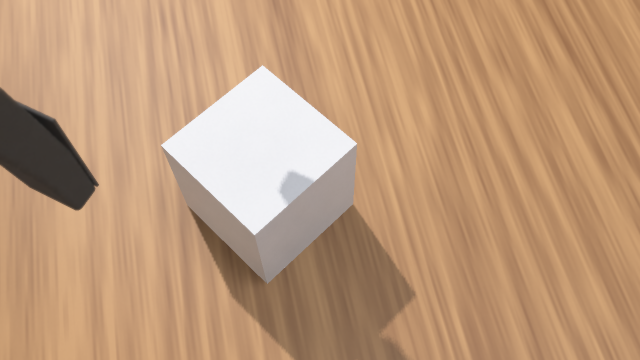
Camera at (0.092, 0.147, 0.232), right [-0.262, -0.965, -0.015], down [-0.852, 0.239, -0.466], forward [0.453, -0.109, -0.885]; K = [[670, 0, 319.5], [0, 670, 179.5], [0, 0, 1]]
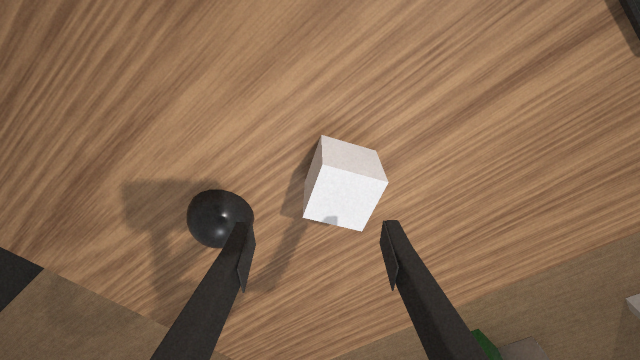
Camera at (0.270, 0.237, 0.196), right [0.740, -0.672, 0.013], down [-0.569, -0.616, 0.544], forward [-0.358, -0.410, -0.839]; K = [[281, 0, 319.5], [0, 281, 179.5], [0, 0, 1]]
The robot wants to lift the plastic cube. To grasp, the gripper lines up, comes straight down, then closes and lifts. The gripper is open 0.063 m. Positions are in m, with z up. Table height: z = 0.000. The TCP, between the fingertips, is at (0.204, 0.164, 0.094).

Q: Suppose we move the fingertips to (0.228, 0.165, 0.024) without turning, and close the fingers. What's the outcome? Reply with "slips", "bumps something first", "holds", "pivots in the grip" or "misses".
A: slips

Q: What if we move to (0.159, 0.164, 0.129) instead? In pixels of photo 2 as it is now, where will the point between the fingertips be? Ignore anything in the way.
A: (244, 338)

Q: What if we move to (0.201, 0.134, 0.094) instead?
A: (351, 265)

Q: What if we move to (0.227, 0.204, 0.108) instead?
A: (290, 170)

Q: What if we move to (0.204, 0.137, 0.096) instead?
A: (352, 262)
